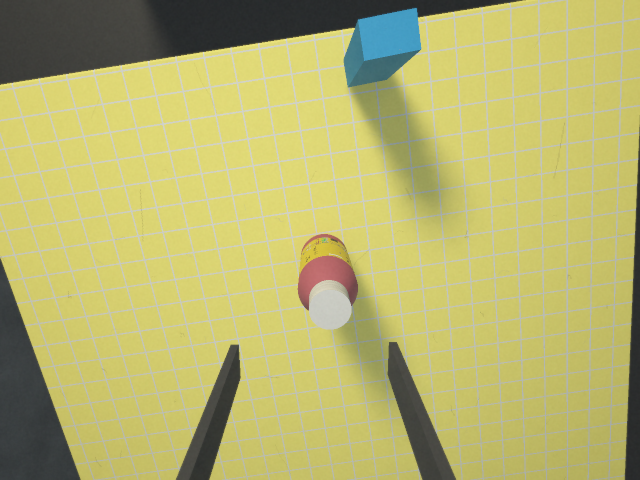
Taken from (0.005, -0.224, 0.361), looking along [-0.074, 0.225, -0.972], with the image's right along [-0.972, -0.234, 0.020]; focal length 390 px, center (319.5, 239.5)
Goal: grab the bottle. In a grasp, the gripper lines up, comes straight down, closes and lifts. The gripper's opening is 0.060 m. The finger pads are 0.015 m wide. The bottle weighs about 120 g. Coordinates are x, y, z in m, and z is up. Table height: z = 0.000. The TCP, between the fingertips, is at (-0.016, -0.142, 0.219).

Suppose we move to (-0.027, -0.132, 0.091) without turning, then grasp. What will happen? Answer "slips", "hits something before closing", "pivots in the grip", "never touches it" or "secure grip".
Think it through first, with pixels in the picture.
Open fingertips: (284, 282) and (366, 281)
Their height above the table: 0.091 m
Way in: clear.
The fingers overlap it by 0.034 m from their tips.
Width at the pads: 0.040 m
Once gripped, the pads press on it about 25° from head-on.
Weight: about 120 g
Center of mass: (326, 275), 0.008 m horizontally from the middle of where it's gripped
The pads can hold that.
Answer: secure grip
